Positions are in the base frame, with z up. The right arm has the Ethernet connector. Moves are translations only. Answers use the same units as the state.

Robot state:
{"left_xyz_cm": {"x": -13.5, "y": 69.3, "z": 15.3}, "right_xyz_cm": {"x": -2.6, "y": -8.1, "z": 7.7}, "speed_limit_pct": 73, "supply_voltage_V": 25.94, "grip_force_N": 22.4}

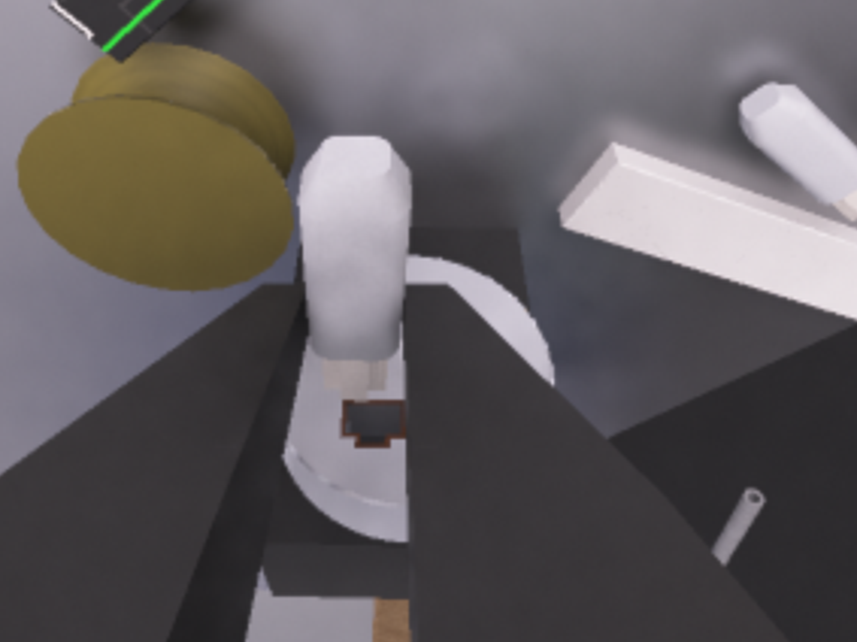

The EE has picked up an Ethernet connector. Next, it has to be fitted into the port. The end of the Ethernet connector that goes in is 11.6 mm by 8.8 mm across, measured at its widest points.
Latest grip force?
22.4 N
